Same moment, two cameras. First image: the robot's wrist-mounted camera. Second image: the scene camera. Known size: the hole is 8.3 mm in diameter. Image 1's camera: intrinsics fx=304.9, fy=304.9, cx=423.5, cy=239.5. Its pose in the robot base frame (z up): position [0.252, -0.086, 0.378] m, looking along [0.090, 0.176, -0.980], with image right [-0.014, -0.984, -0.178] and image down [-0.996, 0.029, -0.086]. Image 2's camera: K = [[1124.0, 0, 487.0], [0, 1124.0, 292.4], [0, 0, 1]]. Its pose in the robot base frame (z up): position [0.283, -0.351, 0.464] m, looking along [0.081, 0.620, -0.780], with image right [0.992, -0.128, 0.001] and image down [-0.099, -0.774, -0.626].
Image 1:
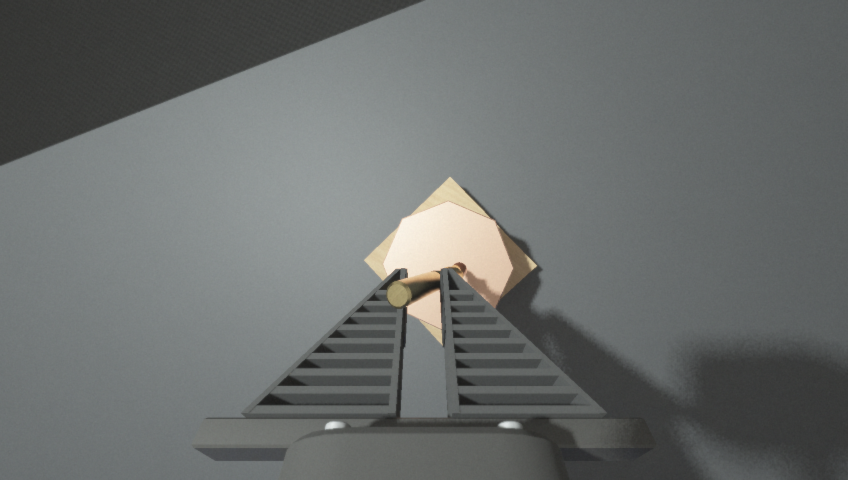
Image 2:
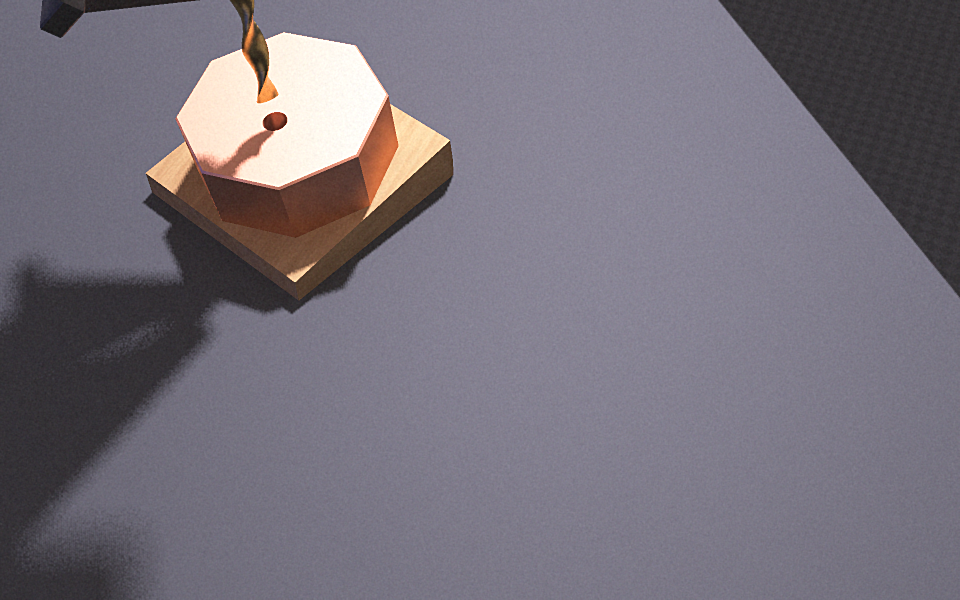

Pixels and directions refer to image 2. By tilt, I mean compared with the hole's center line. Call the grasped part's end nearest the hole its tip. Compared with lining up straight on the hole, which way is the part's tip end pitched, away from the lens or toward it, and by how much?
Toward the lens, 14°
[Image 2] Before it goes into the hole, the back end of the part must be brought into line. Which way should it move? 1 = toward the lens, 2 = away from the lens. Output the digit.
1
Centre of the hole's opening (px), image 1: [459, 270]
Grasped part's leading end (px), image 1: [458, 271]
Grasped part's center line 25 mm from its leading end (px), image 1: [443, 277]
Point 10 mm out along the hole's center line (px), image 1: [459, 271]
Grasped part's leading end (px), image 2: [267, 98]
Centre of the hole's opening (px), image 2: [275, 121]
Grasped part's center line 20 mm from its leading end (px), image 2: [252, 41]
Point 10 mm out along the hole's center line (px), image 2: [267, 99]
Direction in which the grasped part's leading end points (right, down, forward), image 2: [0.10, 0.74, 0.66]
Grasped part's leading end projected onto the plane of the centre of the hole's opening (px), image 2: [275, 119]
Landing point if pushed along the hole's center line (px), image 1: [458, 270]
